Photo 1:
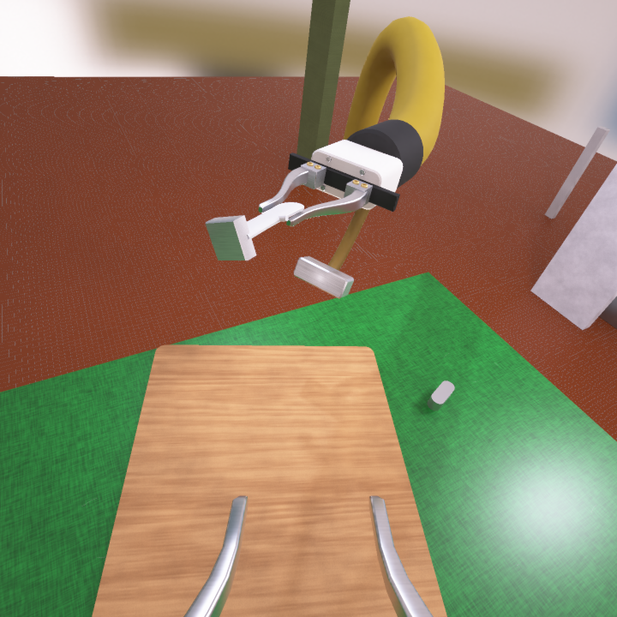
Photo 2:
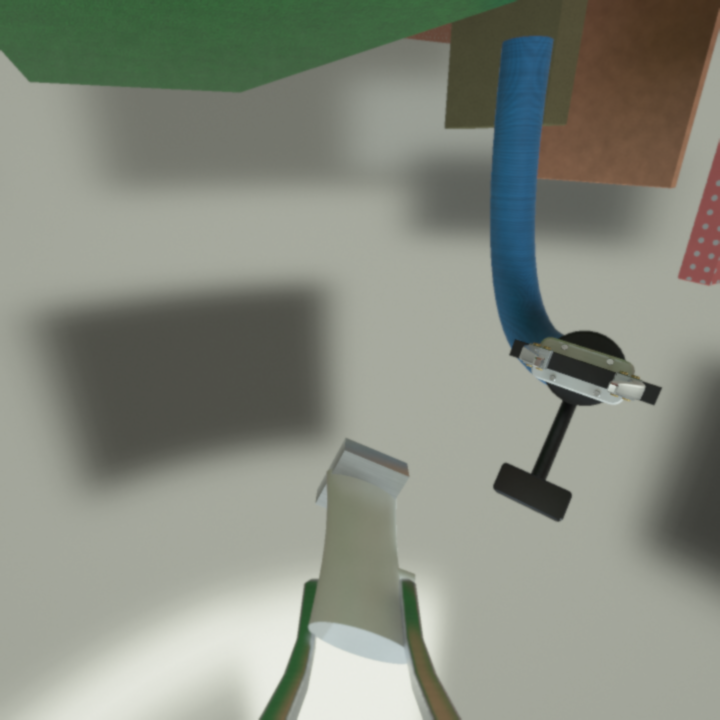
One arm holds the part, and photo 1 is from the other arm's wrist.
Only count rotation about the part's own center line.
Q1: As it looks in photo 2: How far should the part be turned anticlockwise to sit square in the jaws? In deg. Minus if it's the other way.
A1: +26

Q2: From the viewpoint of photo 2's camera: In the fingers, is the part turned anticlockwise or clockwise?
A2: clockwise

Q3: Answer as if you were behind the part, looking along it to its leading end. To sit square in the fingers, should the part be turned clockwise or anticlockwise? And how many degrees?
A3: 26° anticlockwise
